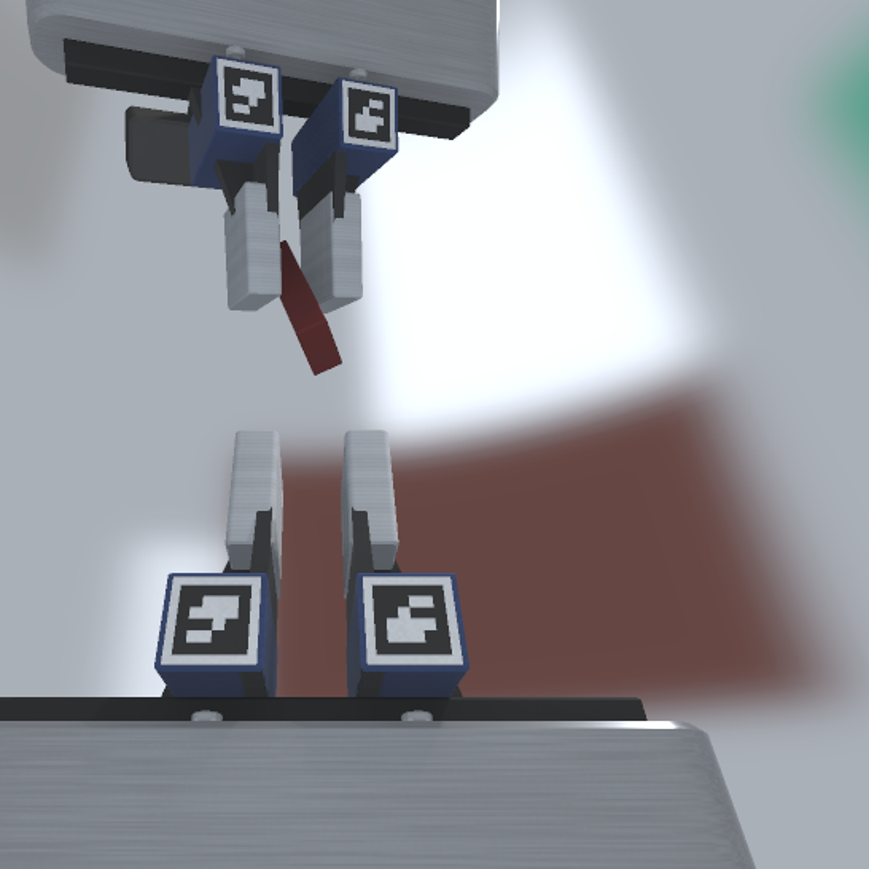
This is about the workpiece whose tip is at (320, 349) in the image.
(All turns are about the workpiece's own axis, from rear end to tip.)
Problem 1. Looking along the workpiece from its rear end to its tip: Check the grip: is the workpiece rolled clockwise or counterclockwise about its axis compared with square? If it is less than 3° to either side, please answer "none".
Clockwise
